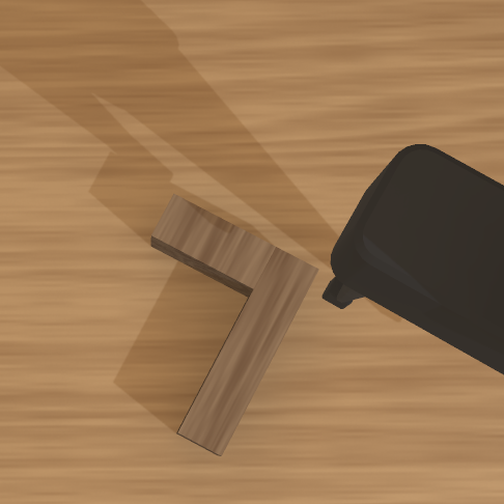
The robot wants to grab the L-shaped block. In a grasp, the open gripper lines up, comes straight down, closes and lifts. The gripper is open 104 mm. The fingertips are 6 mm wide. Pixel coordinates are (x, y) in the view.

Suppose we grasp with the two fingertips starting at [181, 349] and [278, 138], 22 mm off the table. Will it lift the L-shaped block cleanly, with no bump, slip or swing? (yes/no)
yes
